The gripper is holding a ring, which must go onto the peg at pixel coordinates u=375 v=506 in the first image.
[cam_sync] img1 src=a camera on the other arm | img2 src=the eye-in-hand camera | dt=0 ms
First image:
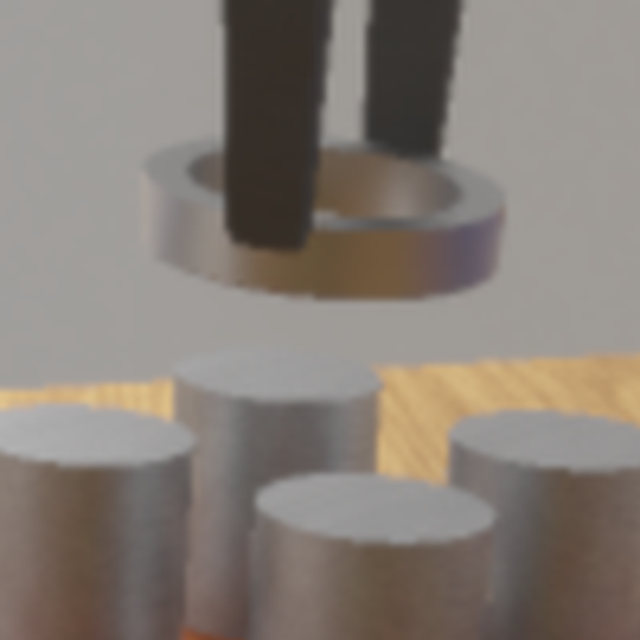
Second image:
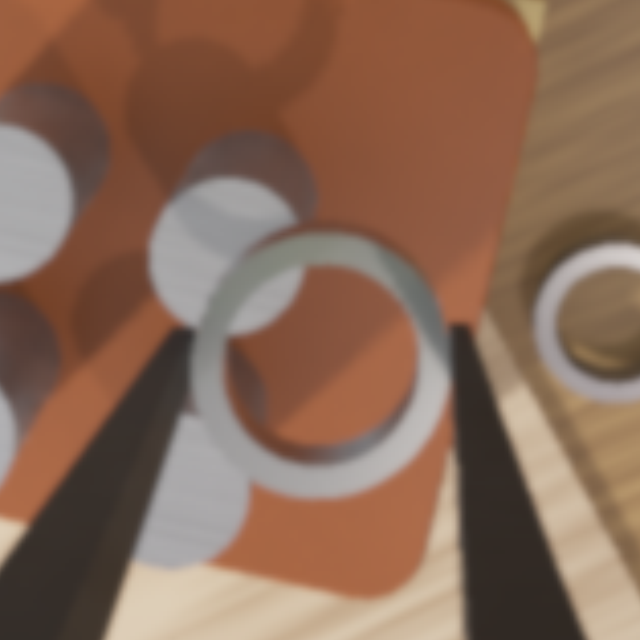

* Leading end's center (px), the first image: (318, 249)
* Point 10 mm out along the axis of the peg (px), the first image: (383, 405)
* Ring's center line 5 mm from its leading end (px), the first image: (323, 195)
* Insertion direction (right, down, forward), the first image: [-0.06, 0.95, 0.31]
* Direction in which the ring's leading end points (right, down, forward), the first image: [-0.08, 0.93, 0.37]
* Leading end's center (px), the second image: (322, 346)
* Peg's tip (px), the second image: (227, 256)
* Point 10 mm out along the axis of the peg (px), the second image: (217, 281)
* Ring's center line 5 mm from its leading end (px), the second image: (321, 361)
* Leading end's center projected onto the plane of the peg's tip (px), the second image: (335, 268)
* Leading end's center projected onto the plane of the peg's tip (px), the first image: (298, 545)

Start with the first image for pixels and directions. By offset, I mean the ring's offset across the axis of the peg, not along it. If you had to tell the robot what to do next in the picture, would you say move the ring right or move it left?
I'd say move it right.

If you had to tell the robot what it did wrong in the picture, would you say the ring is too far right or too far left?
I'd say it's too far left.

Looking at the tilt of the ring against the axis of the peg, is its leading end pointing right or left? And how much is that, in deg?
Left, 2°

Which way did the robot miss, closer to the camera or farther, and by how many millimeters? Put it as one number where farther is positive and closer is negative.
-14.4 mm
